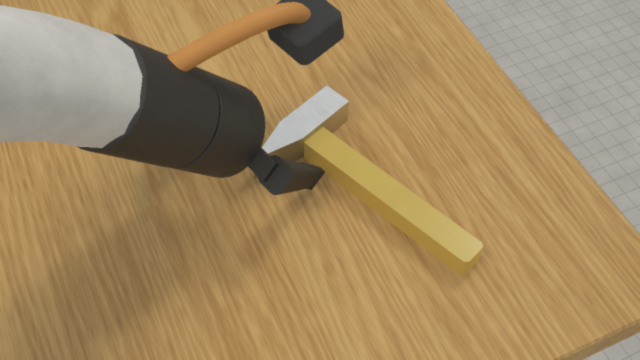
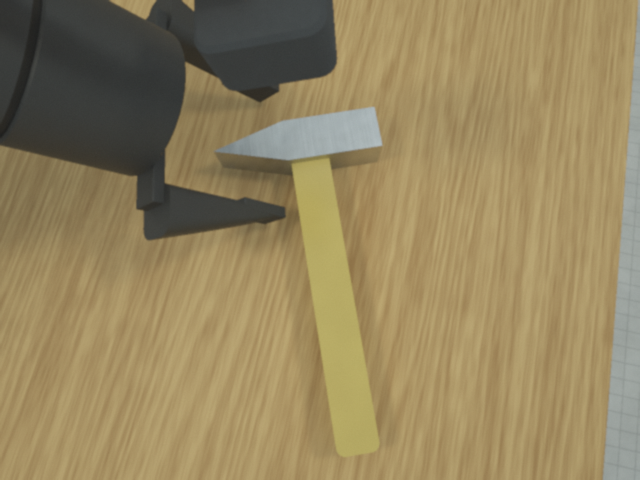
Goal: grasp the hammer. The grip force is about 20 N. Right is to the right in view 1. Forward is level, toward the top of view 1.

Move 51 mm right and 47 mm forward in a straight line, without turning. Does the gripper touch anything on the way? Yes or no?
Yes
